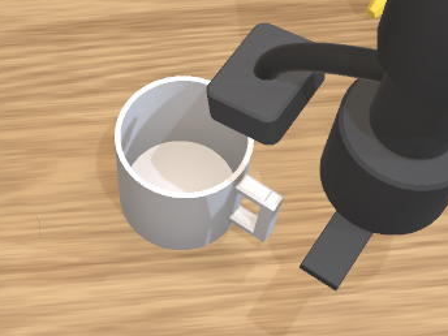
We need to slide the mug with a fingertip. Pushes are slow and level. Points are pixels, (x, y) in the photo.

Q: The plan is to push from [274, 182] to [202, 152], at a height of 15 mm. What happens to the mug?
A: It slides, and turns counterclockwise by about 20° (seen from above).
